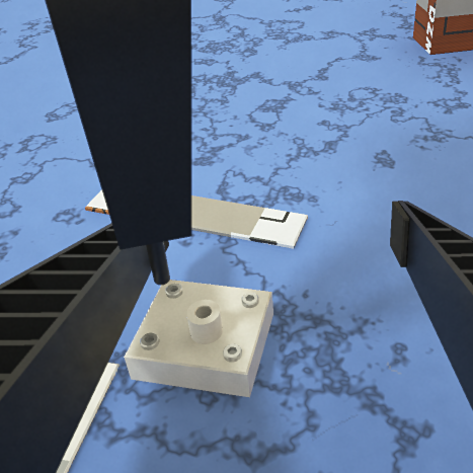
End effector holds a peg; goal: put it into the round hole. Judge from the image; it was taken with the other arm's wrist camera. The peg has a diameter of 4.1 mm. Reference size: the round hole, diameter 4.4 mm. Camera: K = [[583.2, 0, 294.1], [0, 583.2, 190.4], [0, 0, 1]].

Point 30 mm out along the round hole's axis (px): [189, 229]
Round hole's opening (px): [203, 311]
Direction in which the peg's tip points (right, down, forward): [-0.04, 0.71, 0.70]
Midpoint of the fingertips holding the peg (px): [152, 221]

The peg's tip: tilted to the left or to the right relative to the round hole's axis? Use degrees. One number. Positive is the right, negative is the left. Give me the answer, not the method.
-1

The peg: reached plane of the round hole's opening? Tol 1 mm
No

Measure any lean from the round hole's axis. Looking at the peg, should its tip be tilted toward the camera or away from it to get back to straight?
toward

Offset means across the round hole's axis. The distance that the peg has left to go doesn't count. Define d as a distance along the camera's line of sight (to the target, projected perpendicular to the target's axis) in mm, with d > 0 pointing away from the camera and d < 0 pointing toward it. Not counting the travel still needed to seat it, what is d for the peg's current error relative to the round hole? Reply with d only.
-3
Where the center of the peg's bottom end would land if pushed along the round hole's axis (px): [172, 328]
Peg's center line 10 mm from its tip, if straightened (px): [155, 249]
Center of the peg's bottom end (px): [162, 278]
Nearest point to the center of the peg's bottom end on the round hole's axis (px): [194, 262]
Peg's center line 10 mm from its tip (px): [156, 253]
